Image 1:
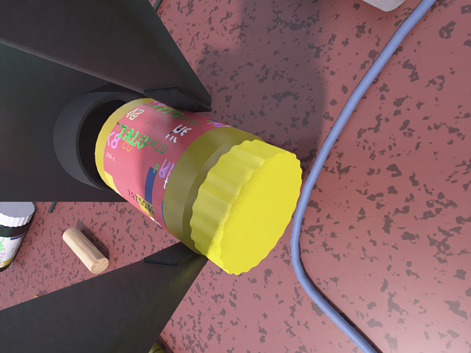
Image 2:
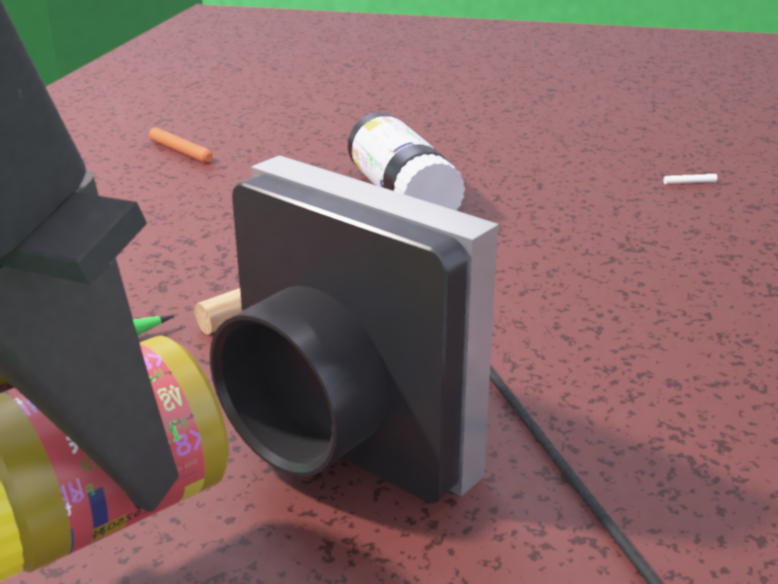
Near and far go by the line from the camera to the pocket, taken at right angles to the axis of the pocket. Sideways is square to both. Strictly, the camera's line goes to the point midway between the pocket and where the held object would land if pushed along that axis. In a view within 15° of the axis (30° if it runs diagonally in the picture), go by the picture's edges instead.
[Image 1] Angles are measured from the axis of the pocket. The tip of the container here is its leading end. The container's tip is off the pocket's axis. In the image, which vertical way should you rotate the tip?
Down
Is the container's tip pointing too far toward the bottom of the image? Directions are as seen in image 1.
No
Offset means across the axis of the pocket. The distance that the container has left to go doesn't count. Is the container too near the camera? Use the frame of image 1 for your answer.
Yes
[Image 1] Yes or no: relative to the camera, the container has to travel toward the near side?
No
